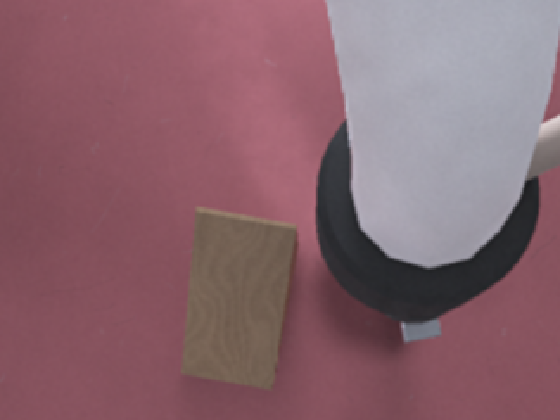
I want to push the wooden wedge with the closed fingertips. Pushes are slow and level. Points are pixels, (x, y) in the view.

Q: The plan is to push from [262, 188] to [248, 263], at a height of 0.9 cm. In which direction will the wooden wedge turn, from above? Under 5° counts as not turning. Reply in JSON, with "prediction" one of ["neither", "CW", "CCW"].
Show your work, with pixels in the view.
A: In the view, it goes mostly down.
The center of mass is at [242, 283].
The push's line passes through the center of mass.
Pushing down, through the center of mass, slides it with almost no turn.
Answer: {"prediction": "neither"}
